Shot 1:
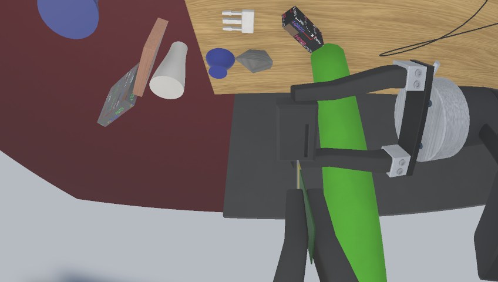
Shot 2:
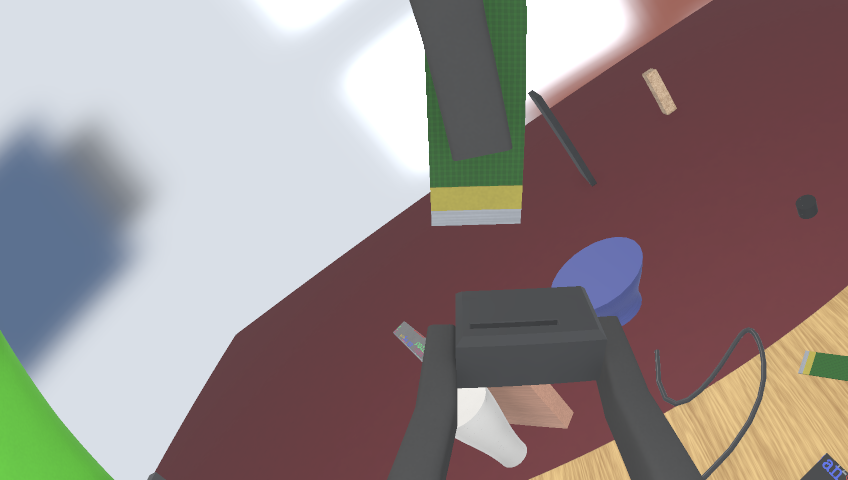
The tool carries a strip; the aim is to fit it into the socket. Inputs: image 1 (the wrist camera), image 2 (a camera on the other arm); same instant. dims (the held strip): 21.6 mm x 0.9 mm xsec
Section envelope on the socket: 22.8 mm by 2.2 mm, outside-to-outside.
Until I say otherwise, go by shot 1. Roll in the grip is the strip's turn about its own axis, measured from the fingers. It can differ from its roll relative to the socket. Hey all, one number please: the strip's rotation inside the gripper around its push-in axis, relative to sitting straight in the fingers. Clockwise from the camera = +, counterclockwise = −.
-2°

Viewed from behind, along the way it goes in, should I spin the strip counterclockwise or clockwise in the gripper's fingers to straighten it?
clockwise

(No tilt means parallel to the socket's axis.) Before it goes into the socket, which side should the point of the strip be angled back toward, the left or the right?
It should be angled back toward the right.

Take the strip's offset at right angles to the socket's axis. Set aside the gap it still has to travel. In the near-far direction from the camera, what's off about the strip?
It's too far from the camera.

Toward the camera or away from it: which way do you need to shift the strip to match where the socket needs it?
Toward

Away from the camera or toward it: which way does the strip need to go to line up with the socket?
toward

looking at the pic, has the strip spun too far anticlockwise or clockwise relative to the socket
anticlockwise

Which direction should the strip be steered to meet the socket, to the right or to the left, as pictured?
It should be steered to the right.

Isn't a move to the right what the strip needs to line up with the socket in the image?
Yes

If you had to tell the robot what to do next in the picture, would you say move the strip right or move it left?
I'd say move it right.
